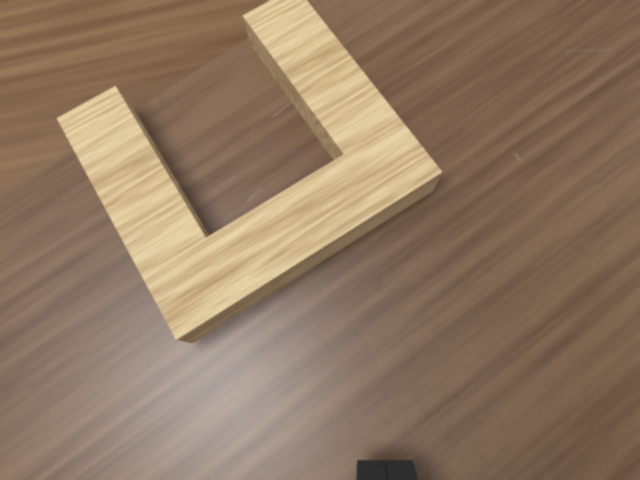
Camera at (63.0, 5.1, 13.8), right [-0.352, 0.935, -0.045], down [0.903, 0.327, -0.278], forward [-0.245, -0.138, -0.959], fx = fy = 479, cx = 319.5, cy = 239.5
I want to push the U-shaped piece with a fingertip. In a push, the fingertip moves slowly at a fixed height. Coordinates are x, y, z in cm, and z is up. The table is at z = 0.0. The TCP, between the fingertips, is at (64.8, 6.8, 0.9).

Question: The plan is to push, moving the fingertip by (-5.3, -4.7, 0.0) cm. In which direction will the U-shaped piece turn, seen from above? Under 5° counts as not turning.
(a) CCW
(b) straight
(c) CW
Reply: b

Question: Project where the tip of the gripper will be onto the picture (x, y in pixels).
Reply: (286, 219)
